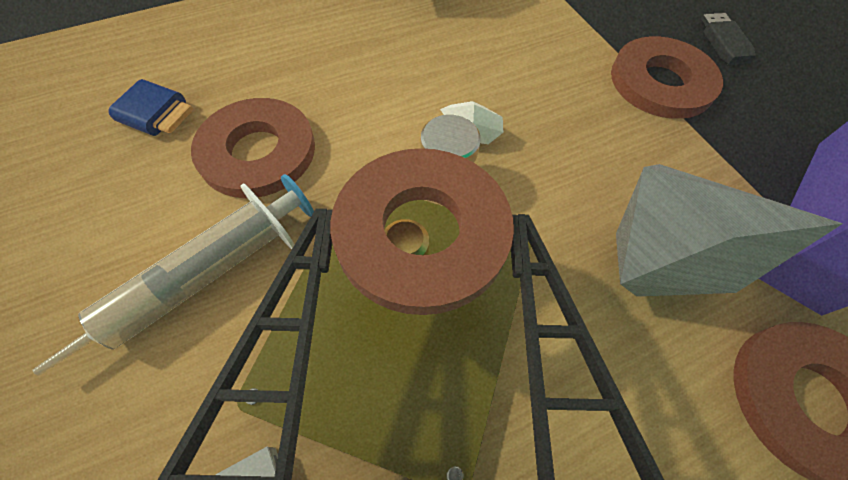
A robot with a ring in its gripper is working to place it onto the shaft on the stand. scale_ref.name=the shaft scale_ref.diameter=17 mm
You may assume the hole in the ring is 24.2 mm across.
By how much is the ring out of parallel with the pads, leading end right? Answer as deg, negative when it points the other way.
0
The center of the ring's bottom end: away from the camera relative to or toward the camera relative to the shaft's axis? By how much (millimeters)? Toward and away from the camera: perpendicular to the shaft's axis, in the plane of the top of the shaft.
Toward, 3.8 mm
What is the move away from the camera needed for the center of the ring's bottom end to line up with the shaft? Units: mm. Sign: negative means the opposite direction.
3.8
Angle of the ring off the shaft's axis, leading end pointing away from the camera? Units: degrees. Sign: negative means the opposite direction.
0
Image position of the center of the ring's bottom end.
(422, 231)
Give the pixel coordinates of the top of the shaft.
(404, 237)
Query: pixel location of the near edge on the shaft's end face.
(404, 254)
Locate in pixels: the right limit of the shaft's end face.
(423, 237)
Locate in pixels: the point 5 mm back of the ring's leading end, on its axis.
(422, 223)
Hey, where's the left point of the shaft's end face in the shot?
(386, 237)
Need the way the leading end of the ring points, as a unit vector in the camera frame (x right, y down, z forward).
[-0.02, 0.47, 0.88]
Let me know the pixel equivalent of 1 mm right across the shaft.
2.9
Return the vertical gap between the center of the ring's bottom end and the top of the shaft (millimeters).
10.8 mm
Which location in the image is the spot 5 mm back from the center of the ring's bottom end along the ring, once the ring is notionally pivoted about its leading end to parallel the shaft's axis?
(422, 223)
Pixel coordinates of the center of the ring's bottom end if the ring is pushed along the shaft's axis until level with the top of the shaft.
(421, 246)
